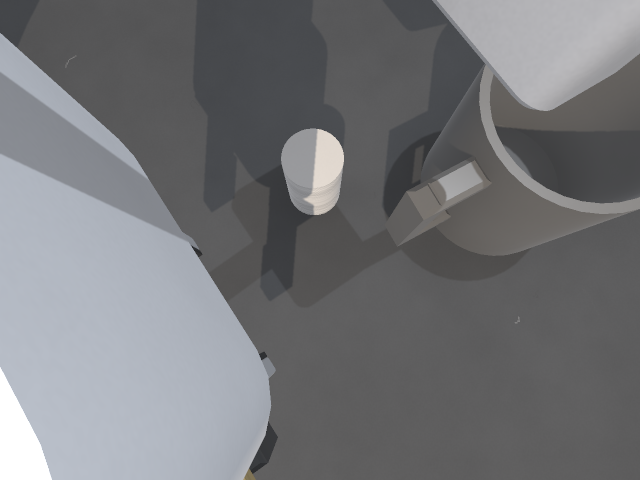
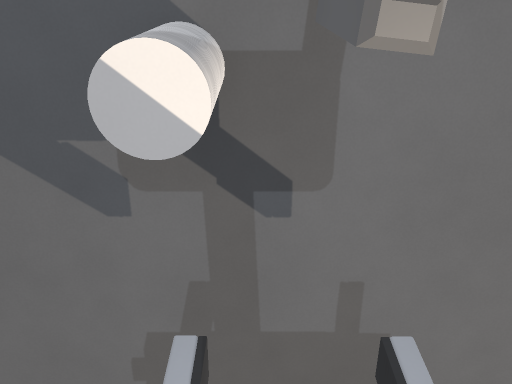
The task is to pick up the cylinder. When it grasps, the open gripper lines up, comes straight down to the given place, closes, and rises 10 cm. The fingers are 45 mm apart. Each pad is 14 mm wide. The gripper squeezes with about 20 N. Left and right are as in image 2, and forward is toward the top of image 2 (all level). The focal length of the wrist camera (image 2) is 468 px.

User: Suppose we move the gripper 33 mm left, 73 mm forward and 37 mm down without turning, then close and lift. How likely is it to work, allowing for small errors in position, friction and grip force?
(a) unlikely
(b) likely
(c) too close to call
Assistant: b

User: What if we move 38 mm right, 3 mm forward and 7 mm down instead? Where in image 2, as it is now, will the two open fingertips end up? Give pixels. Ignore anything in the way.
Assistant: [347, 328] and [508, 329]

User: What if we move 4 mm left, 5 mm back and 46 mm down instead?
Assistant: [210, 272] and [335, 273]

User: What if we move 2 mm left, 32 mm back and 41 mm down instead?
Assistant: [217, 342] and [337, 342]

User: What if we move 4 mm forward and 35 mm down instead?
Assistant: [217, 270] and [353, 271]

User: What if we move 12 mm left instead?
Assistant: [164, 355] and [333, 356]

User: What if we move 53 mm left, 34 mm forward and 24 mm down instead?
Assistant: [25, 202] and [184, 203]
